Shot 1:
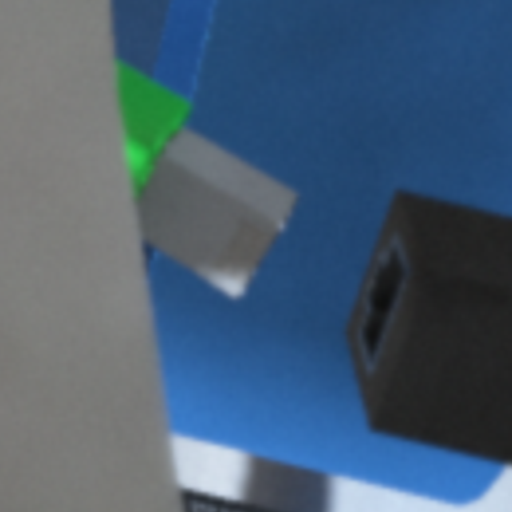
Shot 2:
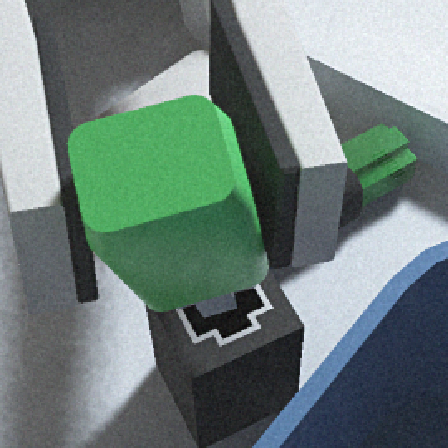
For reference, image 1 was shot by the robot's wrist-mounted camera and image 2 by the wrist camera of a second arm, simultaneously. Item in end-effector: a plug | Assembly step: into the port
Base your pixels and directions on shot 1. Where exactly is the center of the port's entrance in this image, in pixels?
(383, 304)

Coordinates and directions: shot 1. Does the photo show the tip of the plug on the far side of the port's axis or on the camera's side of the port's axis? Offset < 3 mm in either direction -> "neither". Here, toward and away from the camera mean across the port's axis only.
neither

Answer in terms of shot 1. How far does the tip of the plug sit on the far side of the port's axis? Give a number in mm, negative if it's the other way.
0.8

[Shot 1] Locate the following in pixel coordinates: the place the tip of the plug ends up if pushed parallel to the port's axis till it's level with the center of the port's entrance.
(386, 275)

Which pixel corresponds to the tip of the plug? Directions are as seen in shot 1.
(268, 247)

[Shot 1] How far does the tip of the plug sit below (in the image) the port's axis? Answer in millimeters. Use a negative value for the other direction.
-3.0

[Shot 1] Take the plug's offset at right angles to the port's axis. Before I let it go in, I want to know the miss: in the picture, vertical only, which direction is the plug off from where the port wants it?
Up

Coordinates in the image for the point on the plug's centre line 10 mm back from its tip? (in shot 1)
(190, 199)

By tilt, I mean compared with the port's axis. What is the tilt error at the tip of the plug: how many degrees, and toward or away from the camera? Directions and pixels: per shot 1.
8° toward the camera

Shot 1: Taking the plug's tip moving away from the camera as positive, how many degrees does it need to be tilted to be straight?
8°

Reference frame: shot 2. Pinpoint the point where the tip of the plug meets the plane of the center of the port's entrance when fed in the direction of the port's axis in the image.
(214, 320)

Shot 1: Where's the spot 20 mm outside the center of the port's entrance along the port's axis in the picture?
(202, 259)

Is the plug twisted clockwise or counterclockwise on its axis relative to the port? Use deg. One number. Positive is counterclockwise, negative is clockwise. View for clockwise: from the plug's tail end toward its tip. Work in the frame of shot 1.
-13

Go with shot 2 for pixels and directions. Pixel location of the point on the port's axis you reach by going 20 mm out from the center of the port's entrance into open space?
(218, 233)

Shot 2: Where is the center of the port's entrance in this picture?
(222, 304)

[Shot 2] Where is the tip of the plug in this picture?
(211, 276)

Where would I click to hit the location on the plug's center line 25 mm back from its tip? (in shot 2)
(188, 232)

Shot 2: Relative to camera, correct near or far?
Far

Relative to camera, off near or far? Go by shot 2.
Near
